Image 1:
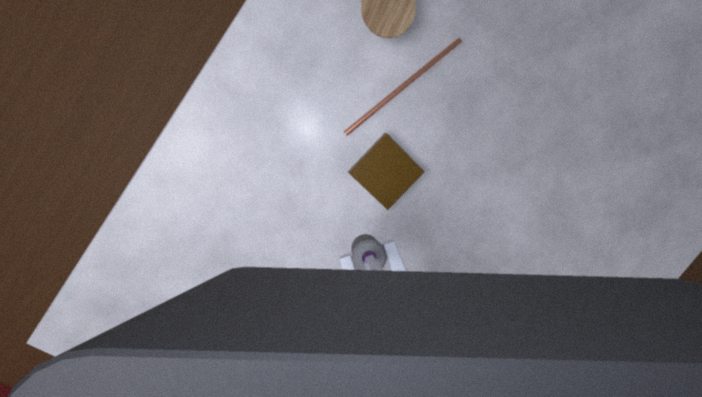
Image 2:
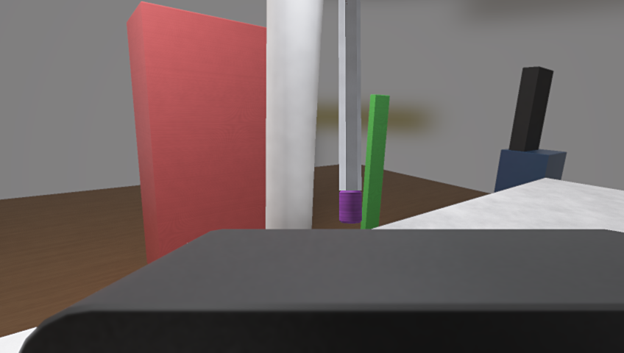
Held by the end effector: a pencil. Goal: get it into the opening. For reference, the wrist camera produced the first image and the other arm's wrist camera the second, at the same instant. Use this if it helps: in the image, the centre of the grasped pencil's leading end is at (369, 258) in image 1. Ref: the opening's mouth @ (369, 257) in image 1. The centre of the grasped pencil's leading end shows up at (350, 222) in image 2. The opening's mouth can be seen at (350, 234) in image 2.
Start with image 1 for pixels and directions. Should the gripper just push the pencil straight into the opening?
Yes. It's lined up and straight, so slide it straight in.
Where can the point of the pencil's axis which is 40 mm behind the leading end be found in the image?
(373, 267)
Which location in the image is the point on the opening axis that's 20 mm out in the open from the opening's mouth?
(371, 261)
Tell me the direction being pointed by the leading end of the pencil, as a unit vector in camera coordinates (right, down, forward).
[-0.01, 0.03, 1.00]
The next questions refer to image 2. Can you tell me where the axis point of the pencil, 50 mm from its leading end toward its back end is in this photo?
(349, 115)
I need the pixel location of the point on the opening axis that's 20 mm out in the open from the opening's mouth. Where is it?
(350, 190)
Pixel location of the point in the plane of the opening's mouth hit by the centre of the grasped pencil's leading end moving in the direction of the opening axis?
(350, 234)
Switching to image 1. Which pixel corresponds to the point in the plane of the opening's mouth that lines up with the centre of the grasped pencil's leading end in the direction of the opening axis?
(369, 257)
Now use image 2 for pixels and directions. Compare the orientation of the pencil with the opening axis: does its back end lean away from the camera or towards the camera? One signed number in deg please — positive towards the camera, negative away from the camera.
0.1
